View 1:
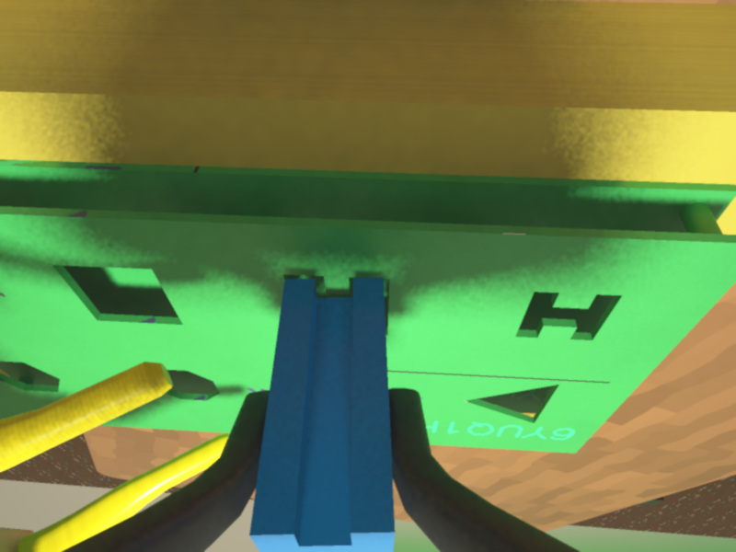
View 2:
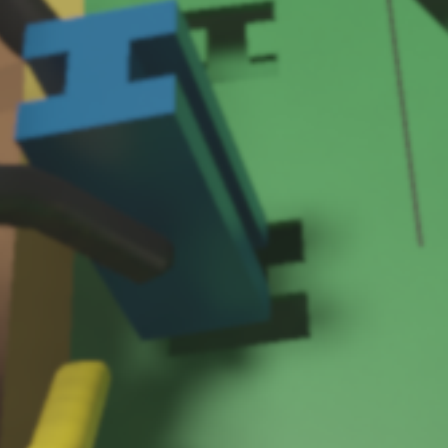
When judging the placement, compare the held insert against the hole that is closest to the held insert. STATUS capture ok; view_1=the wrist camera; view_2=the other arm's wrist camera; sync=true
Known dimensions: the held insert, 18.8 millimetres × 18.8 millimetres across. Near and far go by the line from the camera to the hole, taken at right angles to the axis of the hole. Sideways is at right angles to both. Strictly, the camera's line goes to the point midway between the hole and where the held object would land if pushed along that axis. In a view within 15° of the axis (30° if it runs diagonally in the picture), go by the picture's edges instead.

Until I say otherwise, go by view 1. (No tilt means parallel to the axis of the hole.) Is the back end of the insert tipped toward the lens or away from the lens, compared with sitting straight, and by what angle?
Toward the lens, 5°
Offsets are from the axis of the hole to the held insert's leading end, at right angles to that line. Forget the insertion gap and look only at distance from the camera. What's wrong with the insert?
Too close to the camera.
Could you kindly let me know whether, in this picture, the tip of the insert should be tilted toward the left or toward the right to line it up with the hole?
The tip should be tilted toward the right.
